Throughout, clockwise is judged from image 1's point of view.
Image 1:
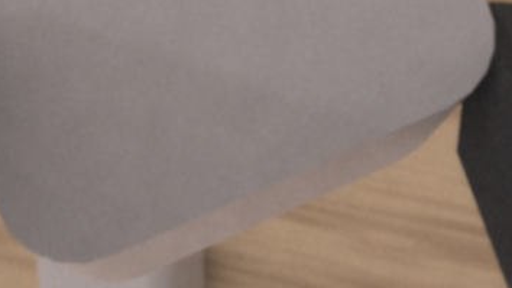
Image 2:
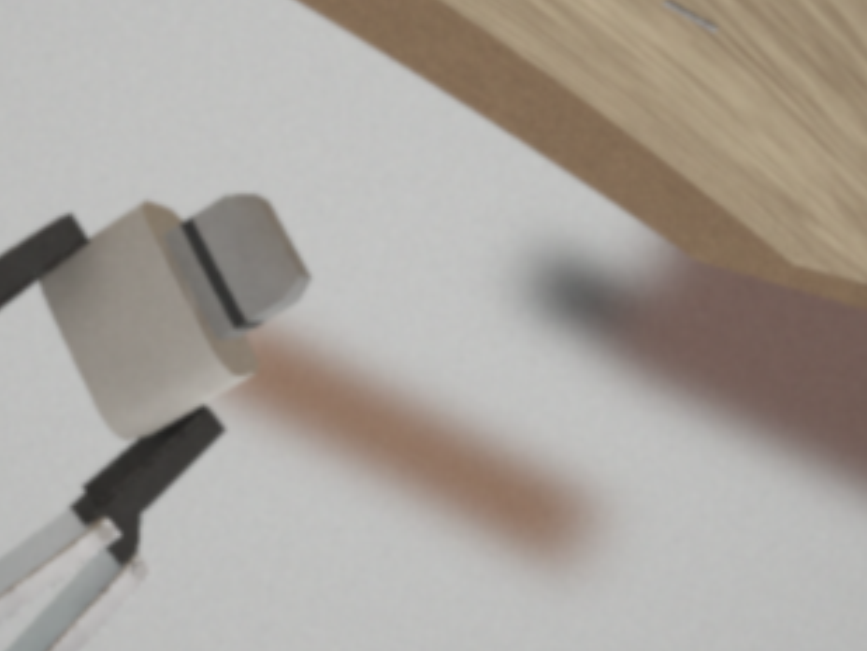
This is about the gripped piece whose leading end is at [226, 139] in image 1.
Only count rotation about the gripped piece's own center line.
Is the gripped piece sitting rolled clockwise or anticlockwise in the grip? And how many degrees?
anticlockwise, 26 deg
